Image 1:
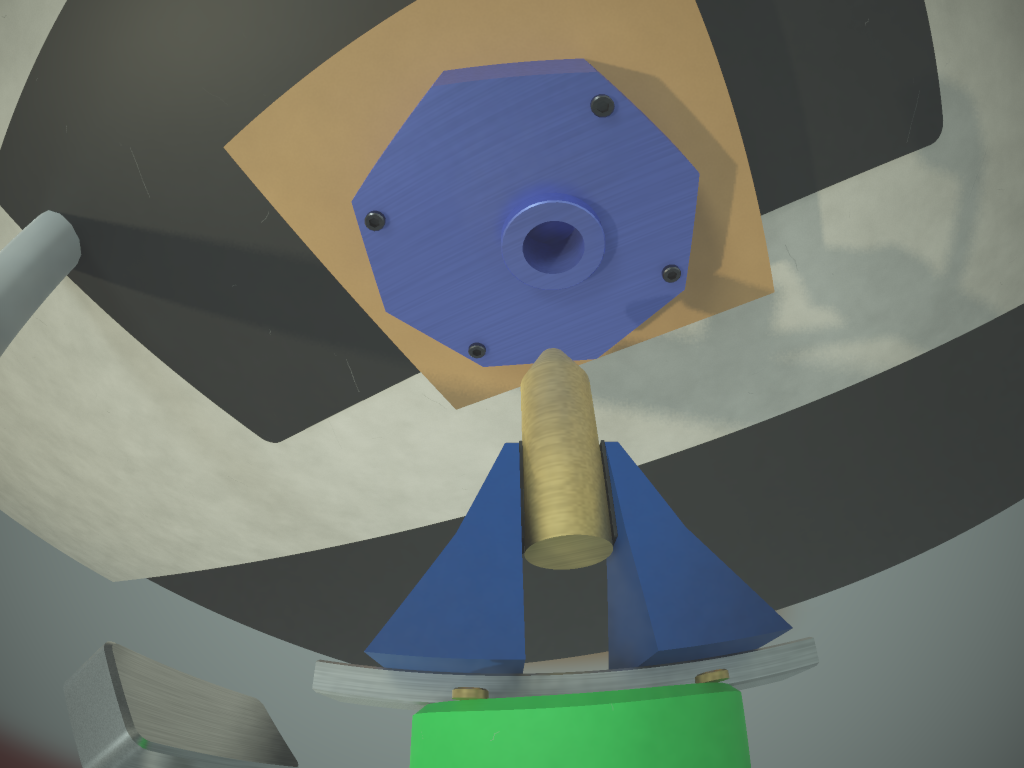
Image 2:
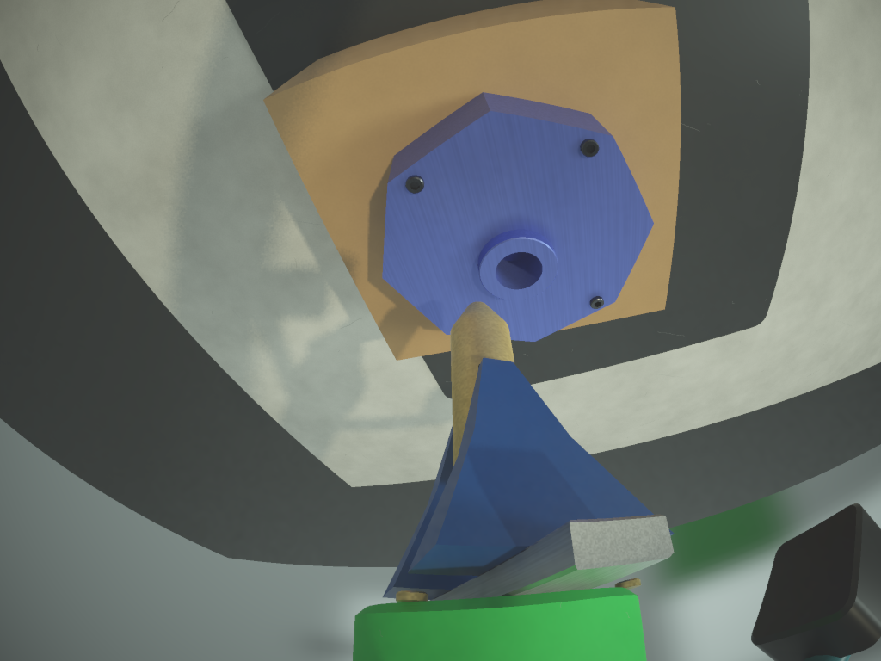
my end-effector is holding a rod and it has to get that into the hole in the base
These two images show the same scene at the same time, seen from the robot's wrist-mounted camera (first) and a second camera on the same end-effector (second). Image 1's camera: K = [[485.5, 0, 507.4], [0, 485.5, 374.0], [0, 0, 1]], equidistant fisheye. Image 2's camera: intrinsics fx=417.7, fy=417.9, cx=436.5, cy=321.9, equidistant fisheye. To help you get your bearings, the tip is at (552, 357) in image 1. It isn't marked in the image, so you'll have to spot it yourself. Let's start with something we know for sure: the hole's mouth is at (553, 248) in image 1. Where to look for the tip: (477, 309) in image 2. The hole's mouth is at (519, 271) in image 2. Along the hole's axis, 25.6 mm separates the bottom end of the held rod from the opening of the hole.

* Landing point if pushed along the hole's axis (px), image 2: (472, 259)
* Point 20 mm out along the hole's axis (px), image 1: (559, 288)
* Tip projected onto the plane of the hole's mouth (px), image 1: (546, 299)
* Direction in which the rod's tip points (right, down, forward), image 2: [0.00, -0.71, 0.70]
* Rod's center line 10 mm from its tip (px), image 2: (479, 332)
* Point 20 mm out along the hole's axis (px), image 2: (527, 308)

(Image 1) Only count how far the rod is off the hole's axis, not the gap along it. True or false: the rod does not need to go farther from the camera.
True
